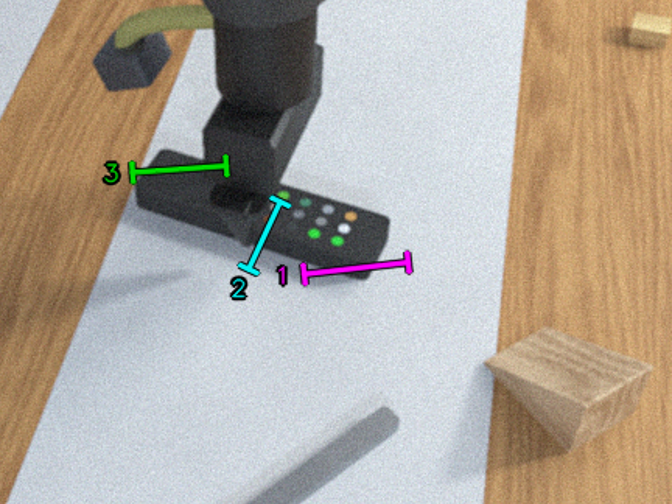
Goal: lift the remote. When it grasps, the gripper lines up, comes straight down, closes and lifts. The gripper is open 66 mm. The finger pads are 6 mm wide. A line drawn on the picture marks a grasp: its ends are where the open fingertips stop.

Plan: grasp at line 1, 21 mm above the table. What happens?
The fingers miss it, and close on air.
